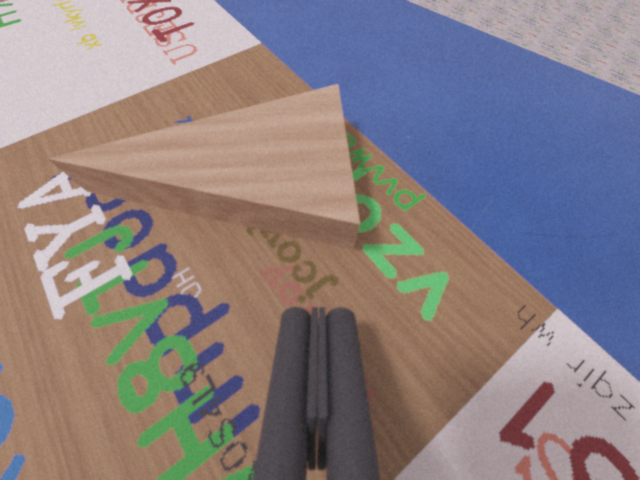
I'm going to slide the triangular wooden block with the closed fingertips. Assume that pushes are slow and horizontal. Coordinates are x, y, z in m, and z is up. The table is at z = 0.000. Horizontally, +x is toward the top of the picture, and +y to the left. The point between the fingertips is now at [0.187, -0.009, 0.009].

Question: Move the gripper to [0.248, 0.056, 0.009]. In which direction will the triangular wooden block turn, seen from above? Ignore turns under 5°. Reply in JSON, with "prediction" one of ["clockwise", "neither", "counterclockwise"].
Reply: {"prediction": "clockwise"}

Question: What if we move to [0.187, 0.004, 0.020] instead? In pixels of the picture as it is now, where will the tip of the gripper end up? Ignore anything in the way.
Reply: [275, 325]

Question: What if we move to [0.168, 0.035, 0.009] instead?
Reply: [166, 398]
